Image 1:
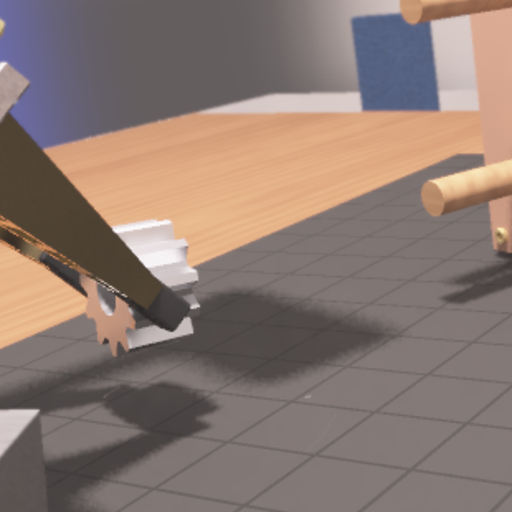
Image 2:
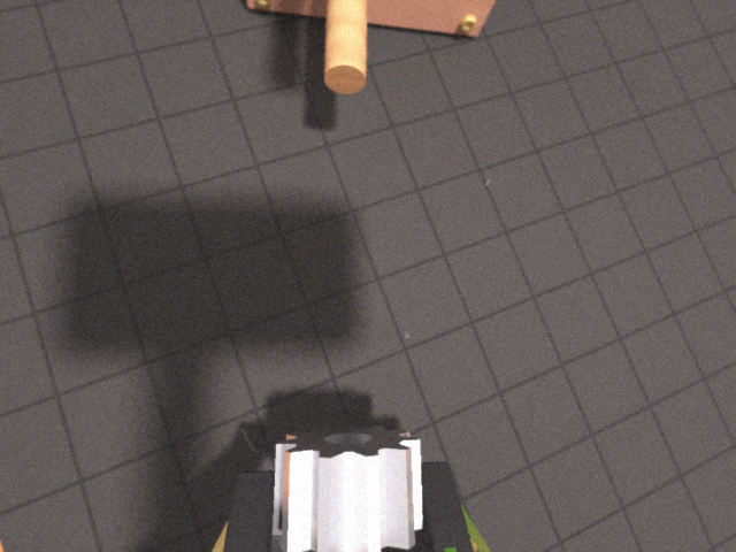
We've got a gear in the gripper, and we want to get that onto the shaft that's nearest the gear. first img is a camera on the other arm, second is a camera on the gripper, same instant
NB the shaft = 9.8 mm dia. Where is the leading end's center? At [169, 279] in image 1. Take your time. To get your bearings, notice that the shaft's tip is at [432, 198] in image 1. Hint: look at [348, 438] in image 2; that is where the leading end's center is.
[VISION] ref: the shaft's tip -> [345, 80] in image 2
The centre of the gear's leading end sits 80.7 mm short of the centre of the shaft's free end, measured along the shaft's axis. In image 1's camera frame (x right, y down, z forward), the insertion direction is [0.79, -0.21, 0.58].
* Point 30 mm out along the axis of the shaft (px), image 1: [342, 223]
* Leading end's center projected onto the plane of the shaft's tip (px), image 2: [356, 85]
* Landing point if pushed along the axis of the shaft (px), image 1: [439, 204]

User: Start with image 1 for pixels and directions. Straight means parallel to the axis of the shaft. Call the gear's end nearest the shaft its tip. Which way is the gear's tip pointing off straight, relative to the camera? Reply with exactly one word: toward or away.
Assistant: away

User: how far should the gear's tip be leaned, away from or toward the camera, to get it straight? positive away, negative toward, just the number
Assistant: -2°

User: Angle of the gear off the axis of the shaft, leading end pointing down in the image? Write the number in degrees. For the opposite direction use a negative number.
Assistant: 3

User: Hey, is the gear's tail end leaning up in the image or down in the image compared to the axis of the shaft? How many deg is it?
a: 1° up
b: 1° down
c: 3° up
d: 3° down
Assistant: c

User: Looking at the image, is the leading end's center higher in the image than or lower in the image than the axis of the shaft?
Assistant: Lower

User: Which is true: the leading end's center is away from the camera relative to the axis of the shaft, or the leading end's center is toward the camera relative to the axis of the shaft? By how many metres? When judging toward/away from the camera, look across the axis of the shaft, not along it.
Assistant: Toward, 0.002 m

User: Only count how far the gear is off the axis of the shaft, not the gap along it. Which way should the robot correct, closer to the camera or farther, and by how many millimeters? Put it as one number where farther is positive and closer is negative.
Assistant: +2 mm
